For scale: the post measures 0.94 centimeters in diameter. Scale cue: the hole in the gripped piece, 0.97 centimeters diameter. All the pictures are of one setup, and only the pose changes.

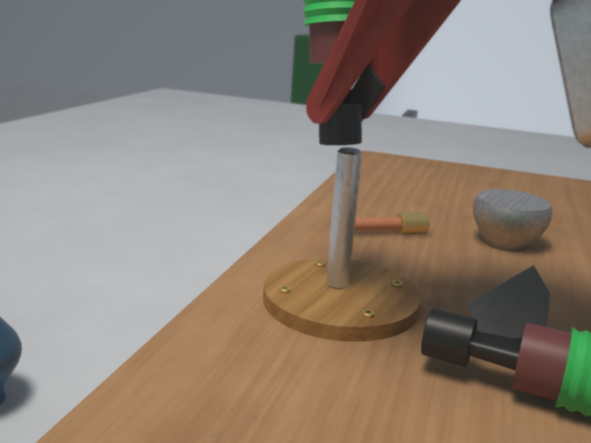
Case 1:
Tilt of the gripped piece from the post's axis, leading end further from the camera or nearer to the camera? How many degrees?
nearer, 7°

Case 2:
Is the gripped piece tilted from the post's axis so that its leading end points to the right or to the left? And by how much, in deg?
right, 6°

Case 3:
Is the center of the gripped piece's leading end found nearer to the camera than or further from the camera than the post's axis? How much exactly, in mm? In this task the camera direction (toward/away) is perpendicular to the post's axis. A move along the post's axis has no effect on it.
further, 0.6 mm

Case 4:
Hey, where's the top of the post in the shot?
(350, 149)

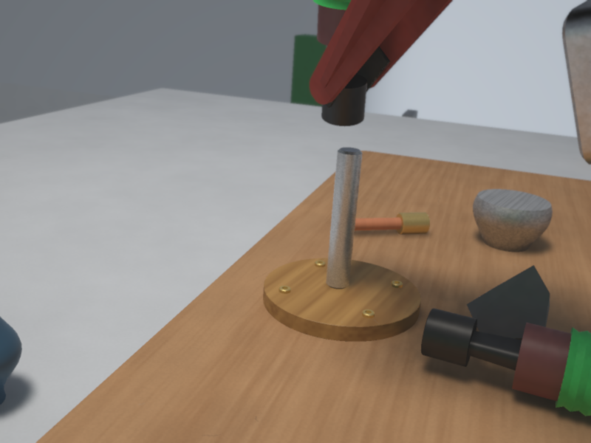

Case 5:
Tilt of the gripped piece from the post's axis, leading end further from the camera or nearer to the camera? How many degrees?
further, 14°

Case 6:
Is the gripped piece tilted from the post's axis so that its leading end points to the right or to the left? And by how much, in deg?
right, 1°

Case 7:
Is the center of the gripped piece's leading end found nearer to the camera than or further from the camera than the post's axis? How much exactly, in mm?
further, 3.4 mm

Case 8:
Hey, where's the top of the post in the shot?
(350, 149)

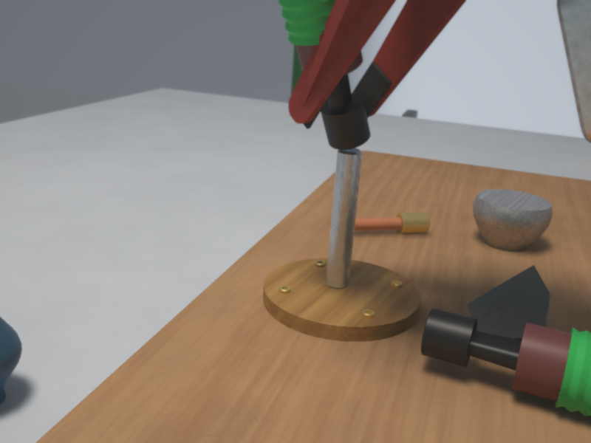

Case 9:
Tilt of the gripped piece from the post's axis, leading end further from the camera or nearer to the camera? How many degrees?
further, 19°

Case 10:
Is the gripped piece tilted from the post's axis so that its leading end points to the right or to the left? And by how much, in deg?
right, 16°

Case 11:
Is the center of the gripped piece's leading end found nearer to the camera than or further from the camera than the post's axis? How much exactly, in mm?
further, 1.6 mm

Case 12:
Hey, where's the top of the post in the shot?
(350, 149)

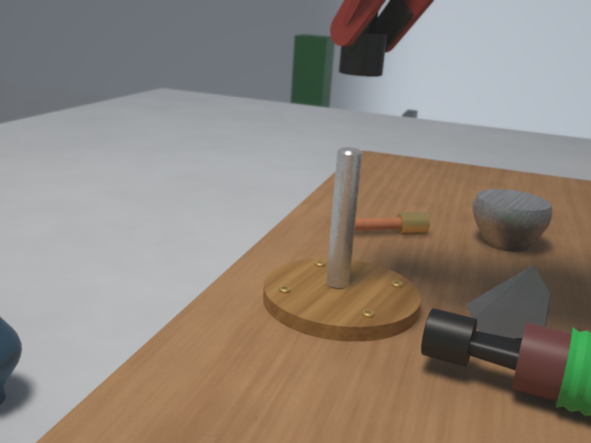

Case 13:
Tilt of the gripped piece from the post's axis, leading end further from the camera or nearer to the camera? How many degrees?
0°

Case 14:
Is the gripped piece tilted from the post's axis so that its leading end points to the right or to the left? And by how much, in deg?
0°

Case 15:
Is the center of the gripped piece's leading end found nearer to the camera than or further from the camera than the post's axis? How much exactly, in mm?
further, 3.6 mm

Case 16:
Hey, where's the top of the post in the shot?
(350, 149)

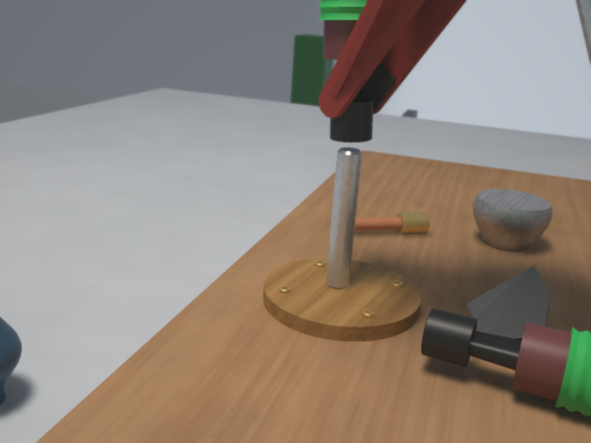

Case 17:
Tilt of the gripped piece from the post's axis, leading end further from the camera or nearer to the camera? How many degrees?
nearer, 1°

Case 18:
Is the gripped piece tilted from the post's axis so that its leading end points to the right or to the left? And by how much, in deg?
right, 4°

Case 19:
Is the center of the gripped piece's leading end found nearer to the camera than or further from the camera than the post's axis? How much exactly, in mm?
further, 4.1 mm

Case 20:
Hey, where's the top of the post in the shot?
(350, 149)

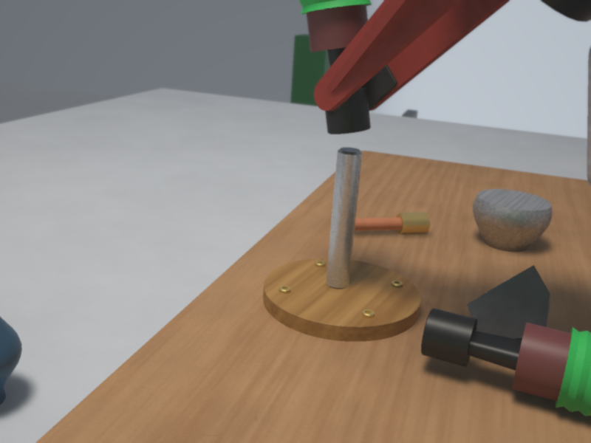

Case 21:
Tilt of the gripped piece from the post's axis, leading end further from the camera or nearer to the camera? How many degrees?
nearer, 4°

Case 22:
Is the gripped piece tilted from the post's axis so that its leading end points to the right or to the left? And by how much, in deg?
right, 11°

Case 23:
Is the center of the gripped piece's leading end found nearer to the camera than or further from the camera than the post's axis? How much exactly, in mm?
nearer, 1.0 mm

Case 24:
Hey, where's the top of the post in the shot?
(350, 149)

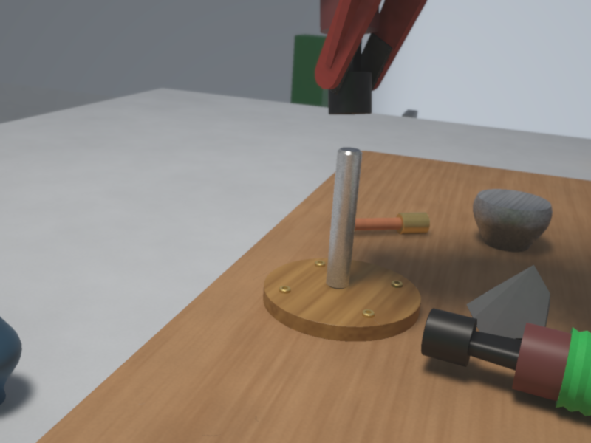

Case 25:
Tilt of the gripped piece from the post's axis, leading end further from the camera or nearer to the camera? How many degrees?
nearer, 11°

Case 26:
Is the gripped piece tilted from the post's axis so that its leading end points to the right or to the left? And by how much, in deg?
right, 6°

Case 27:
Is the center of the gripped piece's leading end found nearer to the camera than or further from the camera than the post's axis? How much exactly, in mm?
further, 0.8 mm

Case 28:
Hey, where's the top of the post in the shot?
(350, 149)

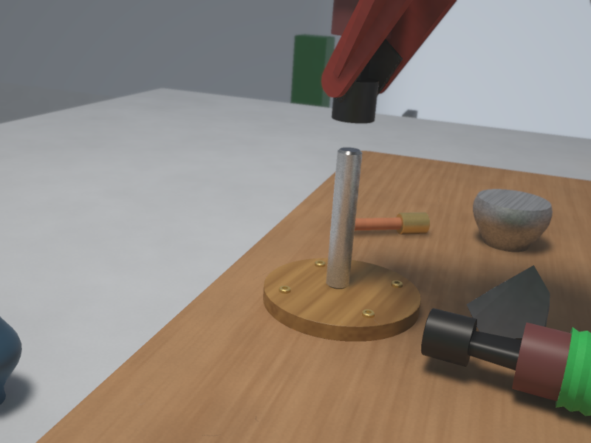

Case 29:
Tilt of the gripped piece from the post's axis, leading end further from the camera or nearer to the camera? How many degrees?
0°

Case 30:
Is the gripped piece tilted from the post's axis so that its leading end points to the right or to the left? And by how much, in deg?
0°

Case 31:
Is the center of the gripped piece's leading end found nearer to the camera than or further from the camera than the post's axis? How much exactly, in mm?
0.0 mm

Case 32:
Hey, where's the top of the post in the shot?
(350, 149)
